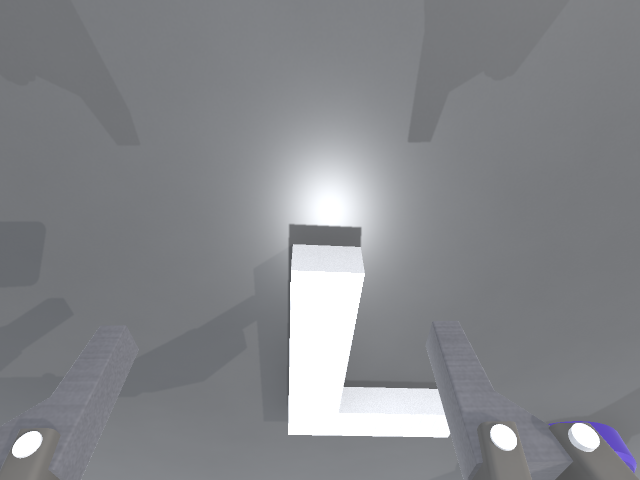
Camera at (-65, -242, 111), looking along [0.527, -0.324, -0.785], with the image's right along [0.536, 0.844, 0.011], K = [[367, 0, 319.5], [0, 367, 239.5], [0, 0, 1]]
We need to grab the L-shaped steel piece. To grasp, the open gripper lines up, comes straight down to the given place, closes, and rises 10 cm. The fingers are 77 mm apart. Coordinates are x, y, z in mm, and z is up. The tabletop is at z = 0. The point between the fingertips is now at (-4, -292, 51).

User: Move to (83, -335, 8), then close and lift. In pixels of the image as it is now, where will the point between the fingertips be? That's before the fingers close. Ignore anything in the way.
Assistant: (319, 382)

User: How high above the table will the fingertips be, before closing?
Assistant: 8 mm

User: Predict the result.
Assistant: It's held firmly, and lifts cleanly.

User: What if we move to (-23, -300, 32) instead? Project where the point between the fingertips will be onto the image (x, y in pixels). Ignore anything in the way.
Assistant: (223, 253)

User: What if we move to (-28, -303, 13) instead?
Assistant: (218, 209)
